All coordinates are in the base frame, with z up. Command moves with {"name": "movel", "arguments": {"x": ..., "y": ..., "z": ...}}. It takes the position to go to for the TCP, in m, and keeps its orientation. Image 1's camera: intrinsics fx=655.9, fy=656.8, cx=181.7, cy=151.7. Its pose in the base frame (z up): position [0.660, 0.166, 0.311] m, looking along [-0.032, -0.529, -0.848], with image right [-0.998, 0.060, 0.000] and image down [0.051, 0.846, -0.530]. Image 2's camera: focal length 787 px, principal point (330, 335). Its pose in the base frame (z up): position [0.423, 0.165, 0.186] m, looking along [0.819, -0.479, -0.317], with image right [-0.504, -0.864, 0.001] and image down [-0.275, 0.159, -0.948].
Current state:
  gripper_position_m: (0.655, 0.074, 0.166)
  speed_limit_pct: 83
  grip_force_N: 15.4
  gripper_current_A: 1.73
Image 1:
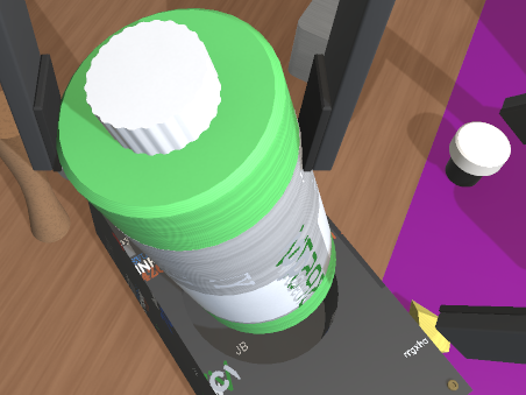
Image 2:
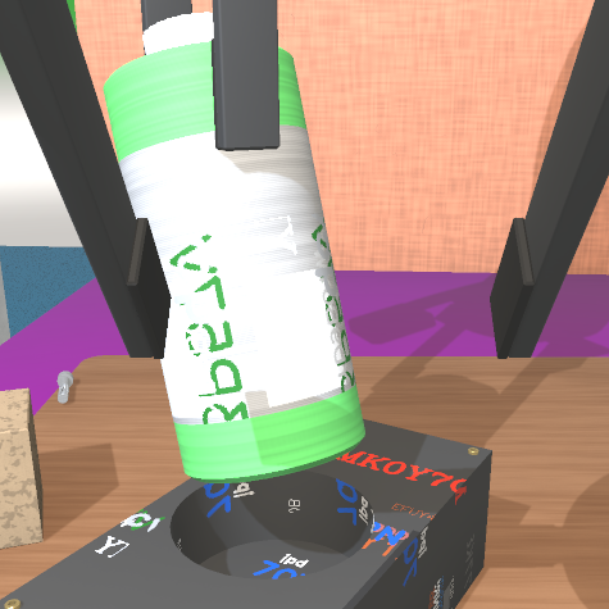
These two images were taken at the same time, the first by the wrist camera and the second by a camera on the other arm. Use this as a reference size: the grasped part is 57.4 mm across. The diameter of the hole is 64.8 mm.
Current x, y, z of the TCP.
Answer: (0.655, 0.074, 0.166)

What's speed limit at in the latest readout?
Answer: 83%

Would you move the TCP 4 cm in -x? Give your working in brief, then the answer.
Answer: Now at (0.655, 0.074, 0.166)
Move by (-0.040, 0.000, 0.000)
x: 0.655 - 0.040 = 0.615
y: 0.074 + 0.000 = 0.074
z: 0.166 + 0.000 = 0.166
So: {"name": "movel", "arguments": {"x": 0.615, "y": 0.074, "z": 0.166}}
